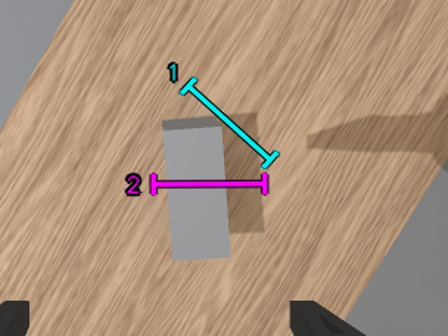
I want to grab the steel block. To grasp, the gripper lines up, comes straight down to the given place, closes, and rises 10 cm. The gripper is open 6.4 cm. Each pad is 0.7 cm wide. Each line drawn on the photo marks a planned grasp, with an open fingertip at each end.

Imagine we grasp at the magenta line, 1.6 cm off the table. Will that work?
Yes.
